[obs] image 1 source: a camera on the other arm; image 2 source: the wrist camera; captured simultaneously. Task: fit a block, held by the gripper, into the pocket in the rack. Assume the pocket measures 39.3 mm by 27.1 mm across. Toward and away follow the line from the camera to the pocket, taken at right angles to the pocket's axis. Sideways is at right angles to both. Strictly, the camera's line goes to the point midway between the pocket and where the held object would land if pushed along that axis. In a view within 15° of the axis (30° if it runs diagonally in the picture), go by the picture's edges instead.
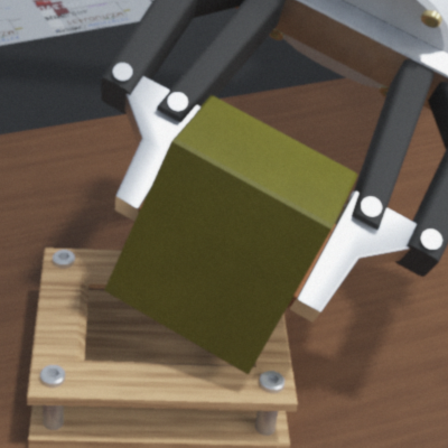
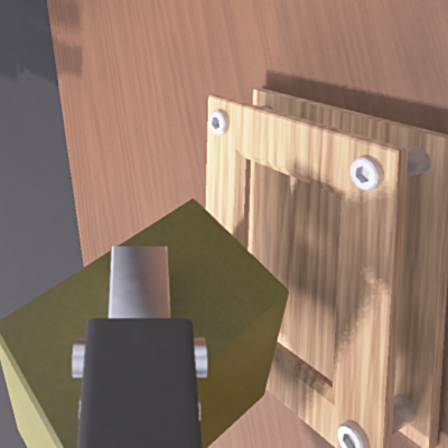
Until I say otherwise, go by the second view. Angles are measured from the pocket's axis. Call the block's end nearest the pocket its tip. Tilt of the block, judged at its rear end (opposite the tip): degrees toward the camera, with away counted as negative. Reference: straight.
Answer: -10°
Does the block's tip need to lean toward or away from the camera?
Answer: It needs to lean away from the camera.
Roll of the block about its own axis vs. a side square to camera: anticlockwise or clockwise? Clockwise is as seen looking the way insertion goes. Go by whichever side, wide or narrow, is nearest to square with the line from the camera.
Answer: Anticlockwise
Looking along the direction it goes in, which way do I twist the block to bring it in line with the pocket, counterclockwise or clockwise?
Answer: Twist it 24° counterclockwise.
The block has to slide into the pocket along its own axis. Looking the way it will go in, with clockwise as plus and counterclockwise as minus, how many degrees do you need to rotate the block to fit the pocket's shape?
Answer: -24°
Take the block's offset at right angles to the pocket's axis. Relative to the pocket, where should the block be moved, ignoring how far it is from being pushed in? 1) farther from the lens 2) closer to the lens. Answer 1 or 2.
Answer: 2
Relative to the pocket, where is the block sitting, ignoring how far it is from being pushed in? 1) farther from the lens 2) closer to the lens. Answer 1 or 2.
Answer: 1
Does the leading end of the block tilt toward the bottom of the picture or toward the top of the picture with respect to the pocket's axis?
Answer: Up
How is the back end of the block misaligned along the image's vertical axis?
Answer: Tilted down
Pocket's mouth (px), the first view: (164, 318)
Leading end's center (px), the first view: (193, 304)
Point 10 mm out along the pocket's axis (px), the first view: (166, 288)
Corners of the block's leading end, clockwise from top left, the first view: (146, 241), (274, 315), (245, 373), (106, 292)
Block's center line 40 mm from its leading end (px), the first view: (257, 178)
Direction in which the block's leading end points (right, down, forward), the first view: [-0.34, 0.80, 0.50]
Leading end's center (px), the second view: (231, 296)
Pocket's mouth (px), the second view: (281, 265)
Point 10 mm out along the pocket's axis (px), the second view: (245, 278)
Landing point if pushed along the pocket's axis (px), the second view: (264, 284)
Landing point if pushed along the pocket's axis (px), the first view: (190, 332)
